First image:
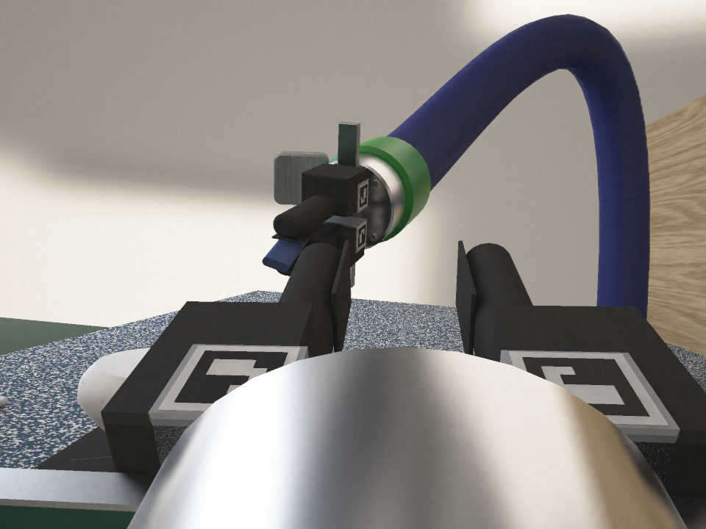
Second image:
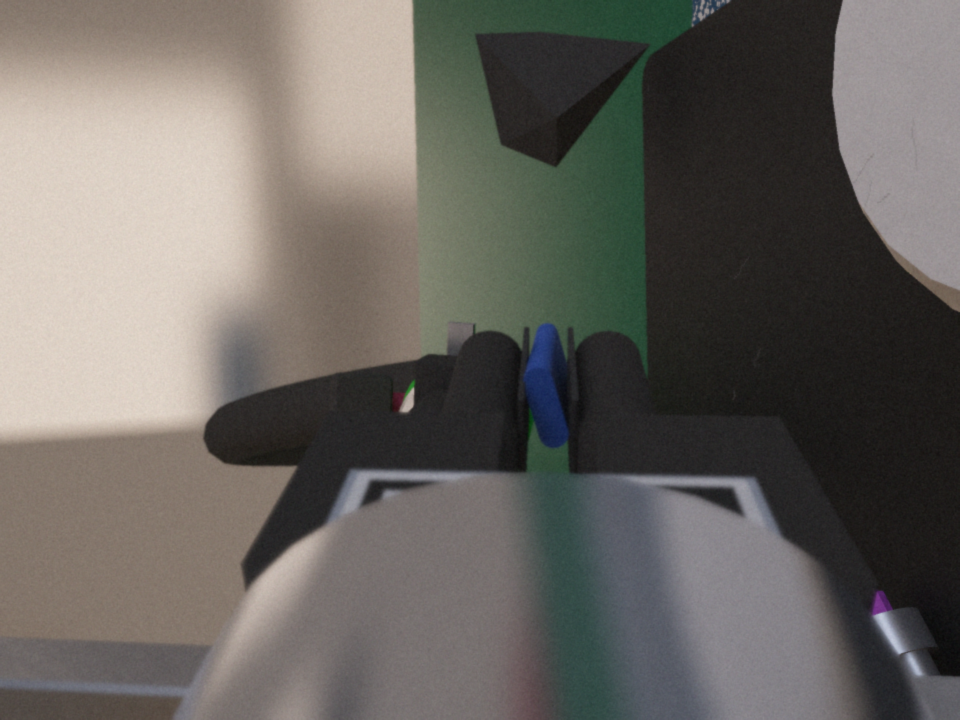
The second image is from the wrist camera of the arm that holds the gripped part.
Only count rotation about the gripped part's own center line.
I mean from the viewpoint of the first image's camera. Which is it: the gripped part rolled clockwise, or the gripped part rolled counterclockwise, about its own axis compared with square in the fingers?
clockwise
